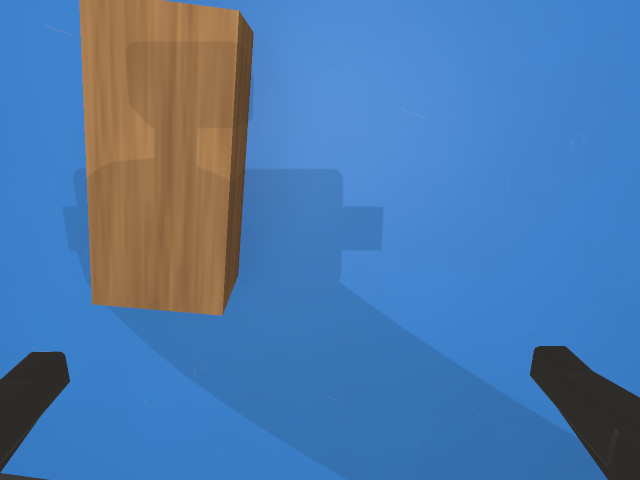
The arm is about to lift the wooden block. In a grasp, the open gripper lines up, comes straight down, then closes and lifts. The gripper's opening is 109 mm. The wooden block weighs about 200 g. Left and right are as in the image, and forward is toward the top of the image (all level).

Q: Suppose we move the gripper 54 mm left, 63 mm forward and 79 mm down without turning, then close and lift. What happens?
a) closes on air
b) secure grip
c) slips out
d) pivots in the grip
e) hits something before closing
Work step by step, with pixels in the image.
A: Open fingertips: (0, 92) and (304, 96)
Their height above the table: 54 mm
Way in: clear.
Between the pads: nothing. They close 6 mm short of it.
Answer: a
